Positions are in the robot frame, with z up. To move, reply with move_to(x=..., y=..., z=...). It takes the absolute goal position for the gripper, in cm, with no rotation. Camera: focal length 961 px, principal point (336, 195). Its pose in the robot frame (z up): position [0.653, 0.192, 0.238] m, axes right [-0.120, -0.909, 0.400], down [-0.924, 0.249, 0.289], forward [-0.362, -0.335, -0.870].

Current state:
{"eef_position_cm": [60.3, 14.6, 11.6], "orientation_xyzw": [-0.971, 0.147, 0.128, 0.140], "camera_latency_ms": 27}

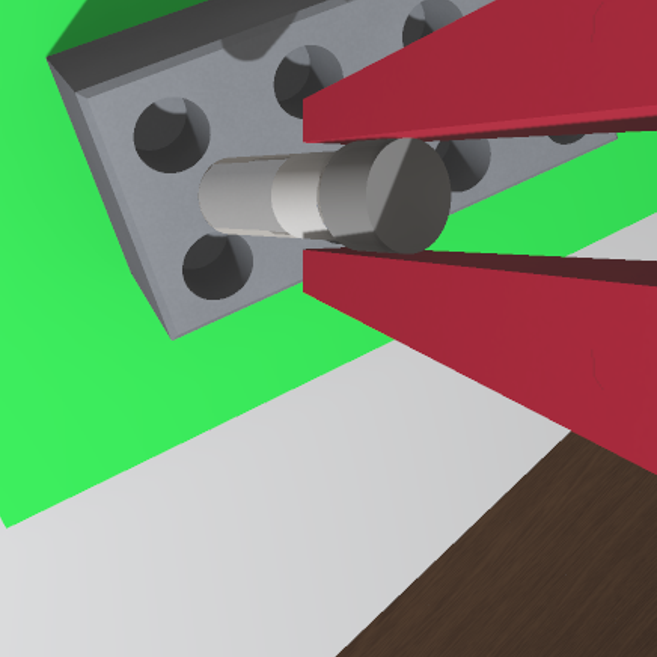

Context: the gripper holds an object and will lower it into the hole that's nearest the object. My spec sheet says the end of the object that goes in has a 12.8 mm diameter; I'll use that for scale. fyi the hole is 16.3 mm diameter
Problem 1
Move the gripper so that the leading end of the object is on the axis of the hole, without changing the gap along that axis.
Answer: move_to(x=60.2, y=14.4, z=11.6)
